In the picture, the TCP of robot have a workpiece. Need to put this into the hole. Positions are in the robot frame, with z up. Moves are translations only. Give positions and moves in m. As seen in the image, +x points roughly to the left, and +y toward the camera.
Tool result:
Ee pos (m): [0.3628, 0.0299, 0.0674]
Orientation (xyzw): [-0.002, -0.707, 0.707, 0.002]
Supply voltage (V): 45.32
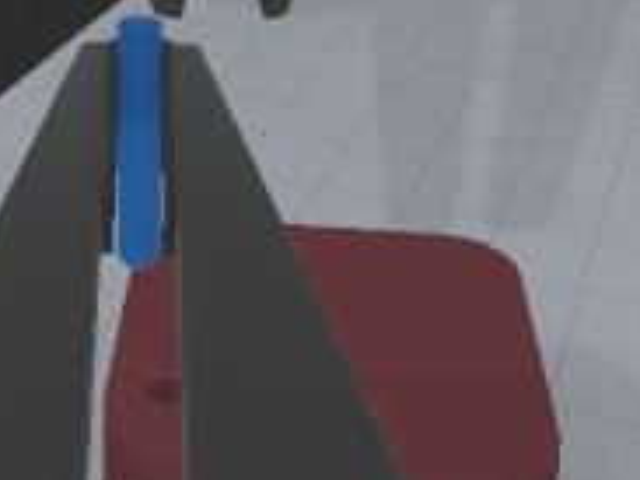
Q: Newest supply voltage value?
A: 45.32 V

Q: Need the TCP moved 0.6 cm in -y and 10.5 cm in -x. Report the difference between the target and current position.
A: [-0.1050, -0.0060, 0.0000]
